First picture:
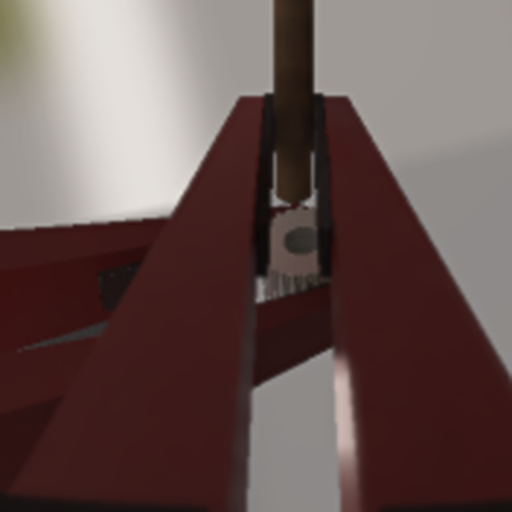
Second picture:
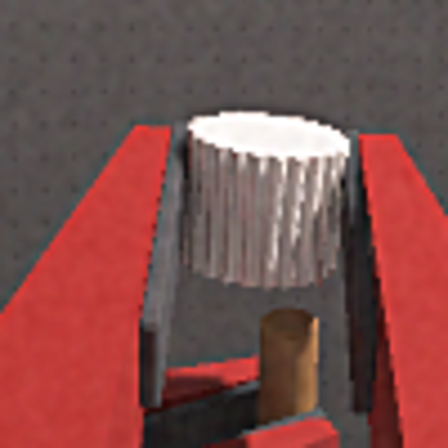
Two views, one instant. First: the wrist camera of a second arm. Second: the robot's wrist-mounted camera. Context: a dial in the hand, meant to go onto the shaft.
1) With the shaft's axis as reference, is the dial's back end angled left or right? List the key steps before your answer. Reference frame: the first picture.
Leading end at (302, 240)
10 mm back along its center line: (308, 277)
If it were straight, that would be at (302, 283)
The difference has a component of 5.9 px right
At about 5.56 px/mm, that's 5.9 / 5.56 = 1.1 mm
Its back end leans asin(1.1 / 10) = 6° that way, so its leading end points left
Answer: Right
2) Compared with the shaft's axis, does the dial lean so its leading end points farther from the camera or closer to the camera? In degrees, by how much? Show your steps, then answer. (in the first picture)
Leading end at (302, 240)
10 mm back along its center line: (308, 277)
If it were straight, that would be at (302, 283)
The difference has a component of 4.8 px farther from the camera
At about 3.63 px/mm, that's 4.8 / 3.63 = 1.3 mm
Its back end leans asin(1.3 / 10) = 7° that way, so its leading end points closer to the camera
Answer: Closer, 7 degrees
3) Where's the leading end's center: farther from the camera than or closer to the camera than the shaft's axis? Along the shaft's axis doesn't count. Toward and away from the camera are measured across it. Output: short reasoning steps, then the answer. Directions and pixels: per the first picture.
The first picture: leading end at (302, 240), shaft at (293, 195)
The second picture: leading end at (255, 260), shaft at (289, 319)
Let g be the gap along the axis, d the offset away from the first picture's camera, and s the offset to the right in the first picture
s ≈ 1.5 mm
In the first picture it looks 8.0 mm out along the axis: 0.8 g - 0.6 d = 8.0
In the second picture it looks -3.8 mm across the axis (right is positive): 0.9 d - 0.44 s = -3.8
Solving: g = 7.4 mm, d = -3.5 mm
Answer: Closer
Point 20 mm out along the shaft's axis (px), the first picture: (293, 281)
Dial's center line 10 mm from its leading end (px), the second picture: (265, 170)
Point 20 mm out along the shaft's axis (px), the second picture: (296, 152)
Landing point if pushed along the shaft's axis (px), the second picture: (254, 318)
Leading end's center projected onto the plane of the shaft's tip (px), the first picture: (302, 207)
